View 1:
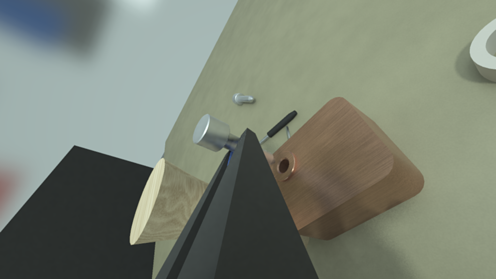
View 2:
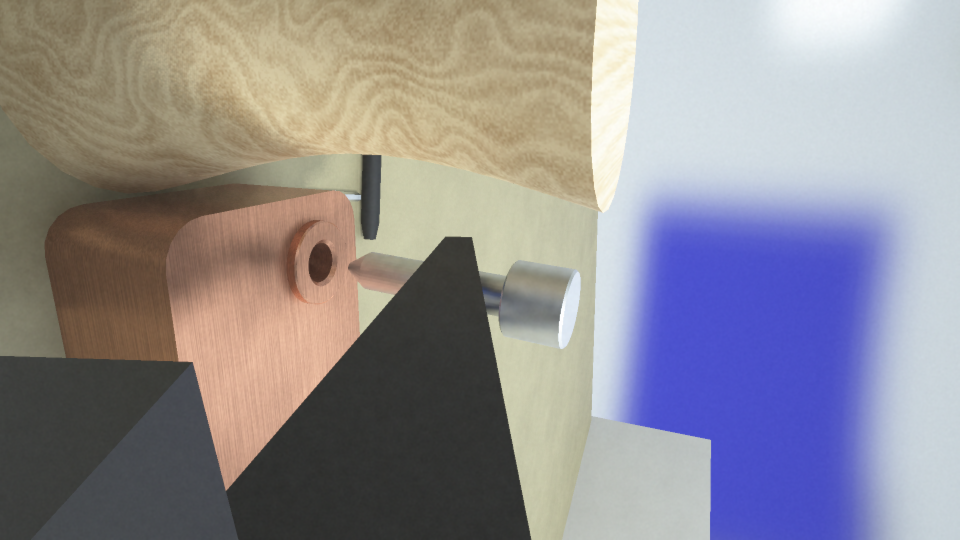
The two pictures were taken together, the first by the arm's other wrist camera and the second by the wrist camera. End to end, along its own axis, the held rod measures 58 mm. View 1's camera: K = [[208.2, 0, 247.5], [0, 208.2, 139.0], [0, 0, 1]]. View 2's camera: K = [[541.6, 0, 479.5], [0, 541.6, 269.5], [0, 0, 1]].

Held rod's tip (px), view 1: [274, 162]
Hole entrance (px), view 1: [282, 165]
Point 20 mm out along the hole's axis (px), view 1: [261, 156]
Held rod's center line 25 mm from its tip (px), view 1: [246, 149]
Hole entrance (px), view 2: [323, 262]
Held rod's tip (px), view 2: [351, 266]
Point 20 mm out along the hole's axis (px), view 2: [390, 271]
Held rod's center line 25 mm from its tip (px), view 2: [438, 283]
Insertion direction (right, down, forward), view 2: [-0.94, -0.11, 0.33]
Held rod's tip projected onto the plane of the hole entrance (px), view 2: [322, 263]
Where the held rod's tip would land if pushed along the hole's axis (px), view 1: [283, 165]
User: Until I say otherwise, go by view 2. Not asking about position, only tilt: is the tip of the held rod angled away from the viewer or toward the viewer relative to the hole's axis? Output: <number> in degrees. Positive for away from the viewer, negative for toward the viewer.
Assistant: 0
